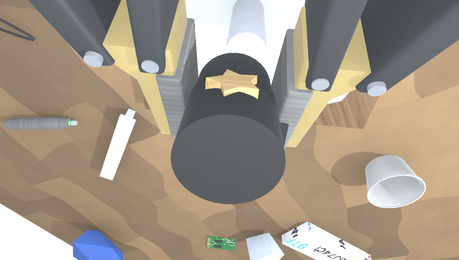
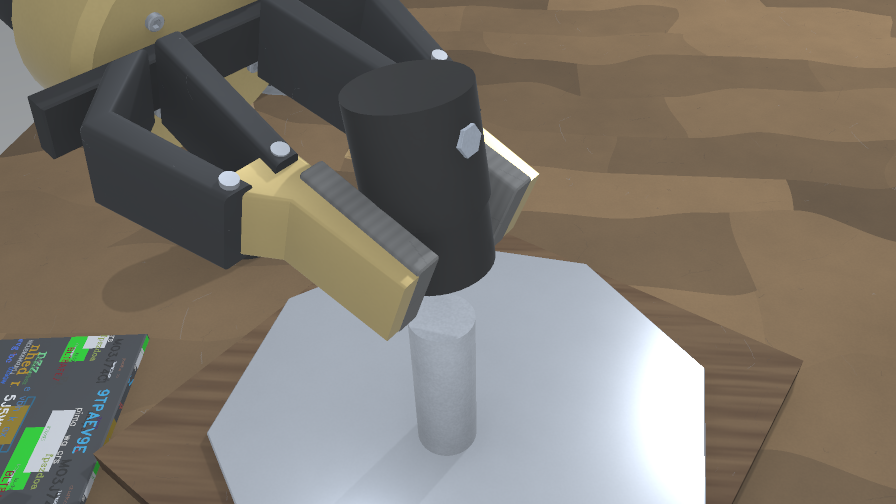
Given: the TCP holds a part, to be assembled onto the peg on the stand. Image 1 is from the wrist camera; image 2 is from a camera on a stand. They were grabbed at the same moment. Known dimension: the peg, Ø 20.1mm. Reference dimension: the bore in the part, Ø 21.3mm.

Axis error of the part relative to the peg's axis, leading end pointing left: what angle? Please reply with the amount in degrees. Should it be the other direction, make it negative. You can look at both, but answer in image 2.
-6
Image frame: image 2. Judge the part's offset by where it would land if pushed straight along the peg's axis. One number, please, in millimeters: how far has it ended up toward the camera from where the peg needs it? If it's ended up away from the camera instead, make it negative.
+5.4 mm
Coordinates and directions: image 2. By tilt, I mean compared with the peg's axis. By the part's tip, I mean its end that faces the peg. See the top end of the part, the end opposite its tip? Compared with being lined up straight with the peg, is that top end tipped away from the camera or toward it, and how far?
Away from the camera, 6 degrees.
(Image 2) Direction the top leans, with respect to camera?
Away from the camera.
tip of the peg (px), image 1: (246, 52)
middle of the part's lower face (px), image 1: (233, 88)
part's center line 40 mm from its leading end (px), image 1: (229, 144)
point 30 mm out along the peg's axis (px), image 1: (244, 86)
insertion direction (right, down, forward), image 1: [0.06, -0.65, 0.76]
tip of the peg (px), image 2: (441, 316)
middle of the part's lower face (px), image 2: (438, 260)
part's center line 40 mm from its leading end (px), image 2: (413, 122)
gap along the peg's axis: 26.6 mm
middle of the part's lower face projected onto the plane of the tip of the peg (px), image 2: (441, 330)
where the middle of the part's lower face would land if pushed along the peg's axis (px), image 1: (236, 58)
